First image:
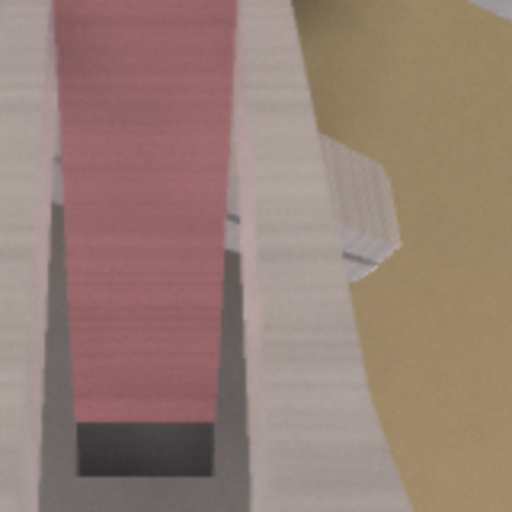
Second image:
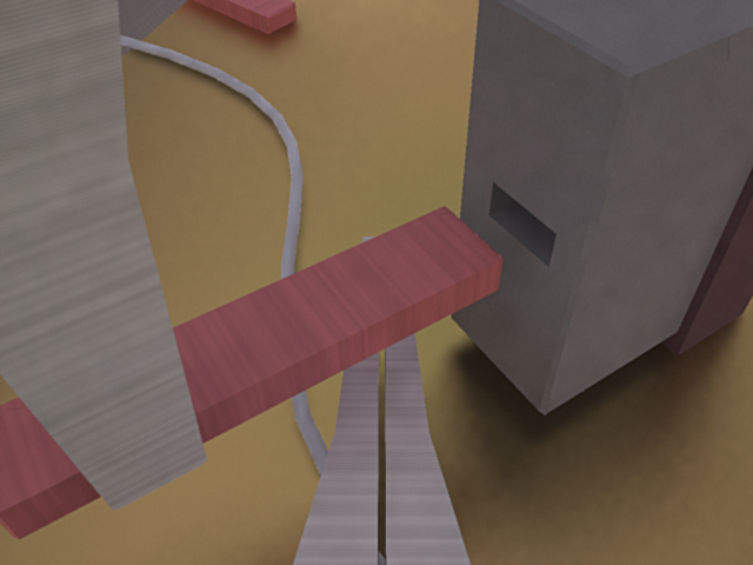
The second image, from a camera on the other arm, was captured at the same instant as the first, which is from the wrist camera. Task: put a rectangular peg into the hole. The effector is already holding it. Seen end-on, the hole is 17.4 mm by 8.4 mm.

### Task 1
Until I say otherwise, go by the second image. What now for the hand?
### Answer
It's lined up and straight, so guide it straight in.
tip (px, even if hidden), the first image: (145, 400)
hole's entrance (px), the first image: (145, 448)
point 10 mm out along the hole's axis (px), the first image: (145, 403)
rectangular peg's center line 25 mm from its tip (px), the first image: (145, 268)
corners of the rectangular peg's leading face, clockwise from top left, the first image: (81, 378), (208, 378), (209, 421), (80, 421)
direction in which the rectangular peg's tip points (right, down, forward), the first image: [0.00, 0.74, 0.67]
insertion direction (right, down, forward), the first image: [0.00, 0.74, 0.67]
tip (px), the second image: (473, 245)
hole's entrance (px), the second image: (520, 224)
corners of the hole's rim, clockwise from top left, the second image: (493, 181), (556, 234), (549, 267), (488, 215)
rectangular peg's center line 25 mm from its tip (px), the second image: (355, 303)
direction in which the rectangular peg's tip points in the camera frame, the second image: [0.84, -0.40, 0.37]
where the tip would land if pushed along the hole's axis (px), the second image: (520, 222)
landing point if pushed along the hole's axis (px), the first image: (144, 450)
